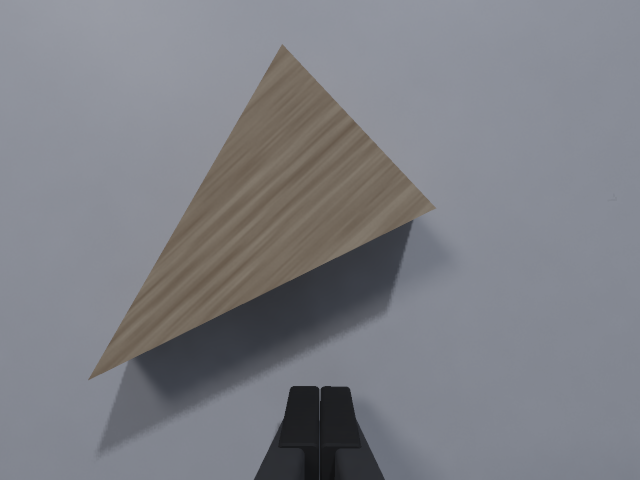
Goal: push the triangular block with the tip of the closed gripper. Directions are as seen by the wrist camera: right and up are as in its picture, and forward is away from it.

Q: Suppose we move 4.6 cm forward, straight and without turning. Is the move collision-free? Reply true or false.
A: false
